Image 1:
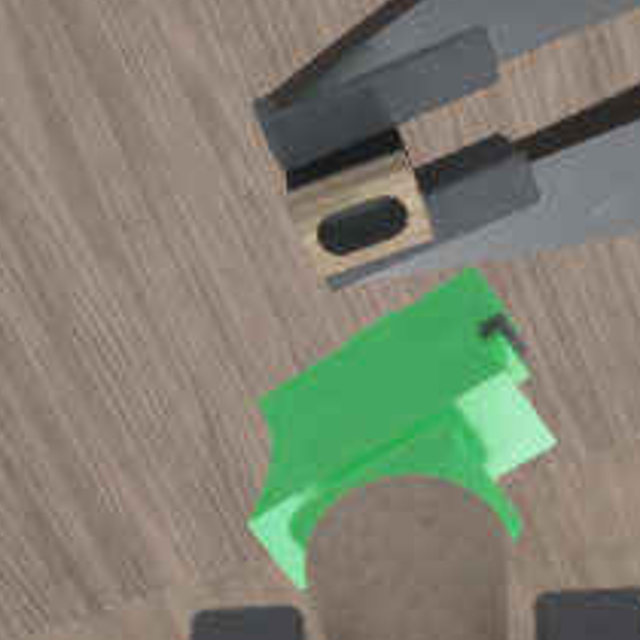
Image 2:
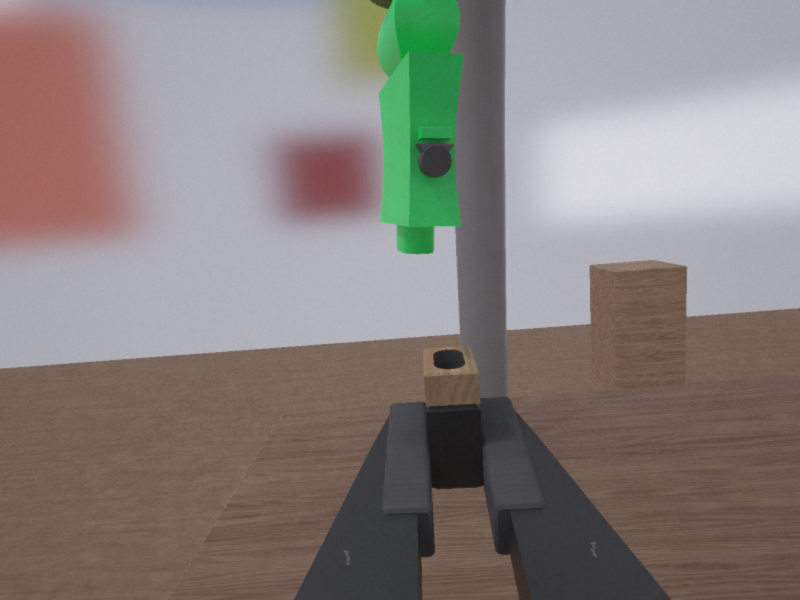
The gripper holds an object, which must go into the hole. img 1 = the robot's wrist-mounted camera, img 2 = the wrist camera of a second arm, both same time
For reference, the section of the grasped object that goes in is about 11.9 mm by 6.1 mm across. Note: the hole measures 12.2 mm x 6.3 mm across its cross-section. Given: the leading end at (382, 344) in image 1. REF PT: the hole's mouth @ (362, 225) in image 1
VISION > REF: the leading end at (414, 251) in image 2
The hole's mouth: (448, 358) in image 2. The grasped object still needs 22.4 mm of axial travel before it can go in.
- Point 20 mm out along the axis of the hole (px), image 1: (376, 293)
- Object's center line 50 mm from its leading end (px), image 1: (411, 586)
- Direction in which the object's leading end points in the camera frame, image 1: [0.05, -0.38, 0.92]
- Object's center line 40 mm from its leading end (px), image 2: (415, 33)
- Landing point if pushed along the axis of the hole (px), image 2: (422, 358)
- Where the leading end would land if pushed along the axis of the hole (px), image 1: (366, 264)
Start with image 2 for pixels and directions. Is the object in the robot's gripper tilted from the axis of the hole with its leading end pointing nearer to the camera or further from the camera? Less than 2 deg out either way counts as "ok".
ok
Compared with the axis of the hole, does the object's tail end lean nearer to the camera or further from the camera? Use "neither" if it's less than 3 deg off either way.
neither
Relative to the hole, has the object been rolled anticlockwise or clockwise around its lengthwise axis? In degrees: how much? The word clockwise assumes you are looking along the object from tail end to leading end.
Anticlockwise, 14 deg
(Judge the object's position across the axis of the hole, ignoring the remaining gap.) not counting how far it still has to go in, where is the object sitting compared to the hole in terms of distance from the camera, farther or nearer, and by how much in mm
farther, 1.2 mm
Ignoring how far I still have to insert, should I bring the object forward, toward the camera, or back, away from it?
I should bring it forward.
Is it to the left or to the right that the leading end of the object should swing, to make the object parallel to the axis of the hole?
Right
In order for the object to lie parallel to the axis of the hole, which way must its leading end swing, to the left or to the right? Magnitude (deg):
Right, 4 deg
